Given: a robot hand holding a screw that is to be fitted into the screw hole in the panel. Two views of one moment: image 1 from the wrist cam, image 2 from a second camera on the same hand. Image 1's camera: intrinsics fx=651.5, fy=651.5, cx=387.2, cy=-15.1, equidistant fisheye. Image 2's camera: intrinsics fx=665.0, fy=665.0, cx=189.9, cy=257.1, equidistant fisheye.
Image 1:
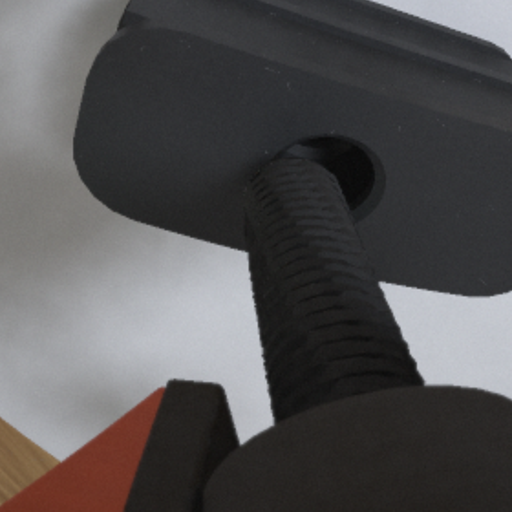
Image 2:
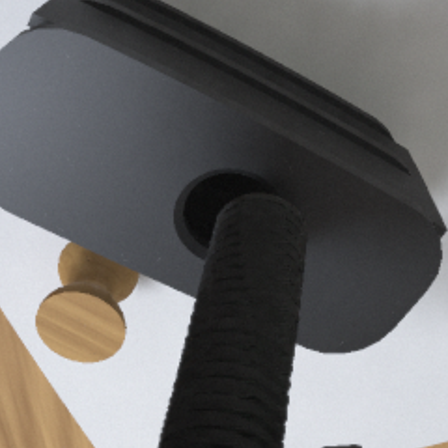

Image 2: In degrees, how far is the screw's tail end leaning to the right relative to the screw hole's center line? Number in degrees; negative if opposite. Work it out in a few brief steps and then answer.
Tip at [261, 228]
50 mm back along its center line: [225, 422]
If it were straight, that would be at [266, 398]
The difference has a component of 40.6 px to the left
At about 6.37 px/mm, that's 40.6 / 6.37 = 6.4 mm
Its tail end leans asin(6.4 / 50) = 7° that way, so its tip points to the right
Answer: -7
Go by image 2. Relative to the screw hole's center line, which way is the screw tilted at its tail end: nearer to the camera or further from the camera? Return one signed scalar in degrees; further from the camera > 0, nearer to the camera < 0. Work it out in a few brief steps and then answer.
If it were straight, the screw would be seen about 31° from end-on
It's seen about 39° from end-on
Its tail end leans 39 - 31 = 8° further from the camera, so its tip points nearer to the camera
Answer: 8
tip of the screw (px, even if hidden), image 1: [291, 199]
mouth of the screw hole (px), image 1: [325, 185]
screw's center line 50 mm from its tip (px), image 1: [340, 377]
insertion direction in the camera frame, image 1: [-0.15, -0.33, 0.93]
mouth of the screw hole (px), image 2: [229, 219]
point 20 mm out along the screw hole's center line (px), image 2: [227, 272]
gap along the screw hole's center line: 3.3 mm
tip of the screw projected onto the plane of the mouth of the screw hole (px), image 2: [261, 220]
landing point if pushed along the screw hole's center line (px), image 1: [290, 189]
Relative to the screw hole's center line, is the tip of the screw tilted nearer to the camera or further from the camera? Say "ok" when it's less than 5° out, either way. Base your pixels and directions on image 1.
further
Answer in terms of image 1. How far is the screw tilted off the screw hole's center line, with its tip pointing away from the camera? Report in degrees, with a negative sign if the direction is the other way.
8
